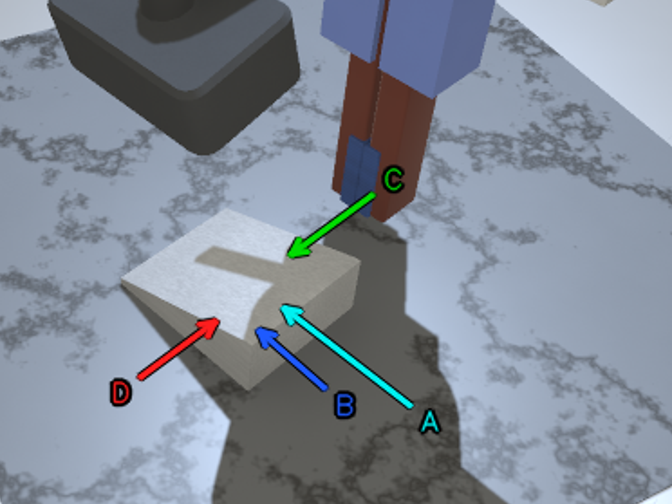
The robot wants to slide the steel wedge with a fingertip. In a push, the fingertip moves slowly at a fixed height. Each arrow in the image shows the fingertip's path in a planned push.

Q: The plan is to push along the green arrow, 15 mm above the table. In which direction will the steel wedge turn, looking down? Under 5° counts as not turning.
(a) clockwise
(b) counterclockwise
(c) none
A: c
